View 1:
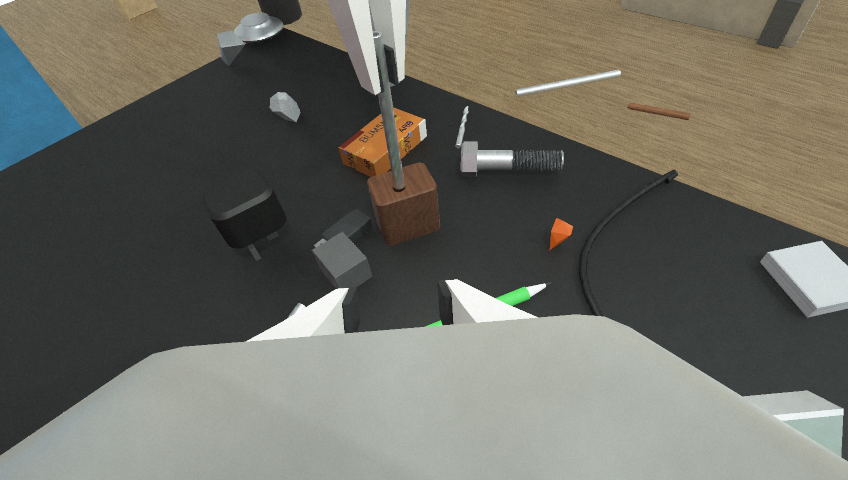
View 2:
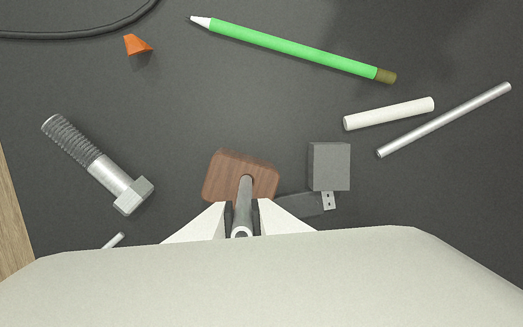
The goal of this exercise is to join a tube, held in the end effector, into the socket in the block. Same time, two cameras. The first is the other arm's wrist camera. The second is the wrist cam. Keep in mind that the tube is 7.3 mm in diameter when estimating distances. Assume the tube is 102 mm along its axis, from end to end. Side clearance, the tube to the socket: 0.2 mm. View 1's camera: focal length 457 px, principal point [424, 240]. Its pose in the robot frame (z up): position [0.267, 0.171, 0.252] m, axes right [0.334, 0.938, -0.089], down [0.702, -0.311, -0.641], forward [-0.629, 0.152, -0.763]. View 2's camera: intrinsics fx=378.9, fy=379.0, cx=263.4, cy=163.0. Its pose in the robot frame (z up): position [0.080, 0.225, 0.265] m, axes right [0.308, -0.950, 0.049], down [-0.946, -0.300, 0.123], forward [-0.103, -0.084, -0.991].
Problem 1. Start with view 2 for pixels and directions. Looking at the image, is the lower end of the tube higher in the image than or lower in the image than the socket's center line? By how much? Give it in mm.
higher, 0.4 mm
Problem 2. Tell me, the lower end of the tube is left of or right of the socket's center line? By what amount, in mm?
left, 0.6 mm
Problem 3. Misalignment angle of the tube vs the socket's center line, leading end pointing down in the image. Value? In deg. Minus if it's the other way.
-0.6
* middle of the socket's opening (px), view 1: [398, 187]
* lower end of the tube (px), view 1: [399, 185]
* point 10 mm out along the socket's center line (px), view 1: [396, 176]
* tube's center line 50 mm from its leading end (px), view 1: [389, 122]
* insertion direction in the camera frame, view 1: [0.09, 0.64, 0.76]
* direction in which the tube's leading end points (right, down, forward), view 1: [0.08, 0.65, 0.75]
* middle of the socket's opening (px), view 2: [247, 181]
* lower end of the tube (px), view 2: [246, 181]
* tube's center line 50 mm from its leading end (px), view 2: [244, 200]
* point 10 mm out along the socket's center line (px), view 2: [247, 184]
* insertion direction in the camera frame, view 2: [-0.05, -0.12, 0.99]
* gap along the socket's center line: 1.6 mm
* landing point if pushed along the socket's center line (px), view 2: [246, 180]
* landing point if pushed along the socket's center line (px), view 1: [399, 187]
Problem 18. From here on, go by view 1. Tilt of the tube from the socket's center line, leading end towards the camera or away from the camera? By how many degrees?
towards, 1.0°
